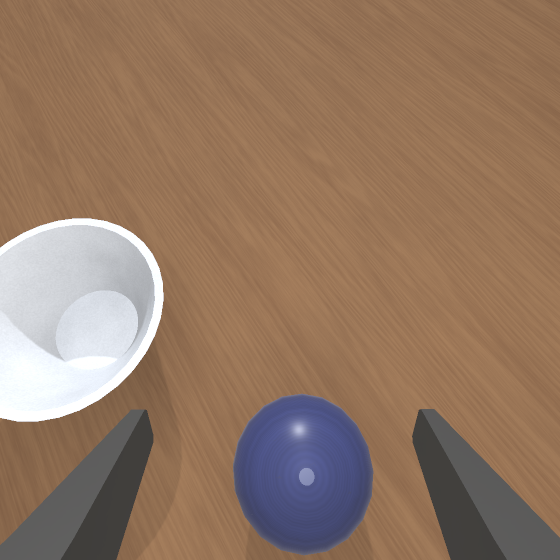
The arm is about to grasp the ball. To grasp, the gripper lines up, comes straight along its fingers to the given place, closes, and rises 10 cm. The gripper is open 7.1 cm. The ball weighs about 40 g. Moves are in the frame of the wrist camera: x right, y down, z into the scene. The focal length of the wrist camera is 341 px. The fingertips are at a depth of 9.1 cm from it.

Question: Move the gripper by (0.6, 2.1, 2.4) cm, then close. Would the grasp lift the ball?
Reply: Yes

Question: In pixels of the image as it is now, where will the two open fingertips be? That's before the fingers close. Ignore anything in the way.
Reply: (193, 455) and (403, 455)

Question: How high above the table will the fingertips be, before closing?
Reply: 3.8 cm

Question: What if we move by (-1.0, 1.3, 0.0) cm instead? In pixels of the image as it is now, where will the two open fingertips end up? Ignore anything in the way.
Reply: (114, 470) and (379, 470)

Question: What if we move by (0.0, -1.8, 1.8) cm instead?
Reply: (171, 344) and (392, 344)
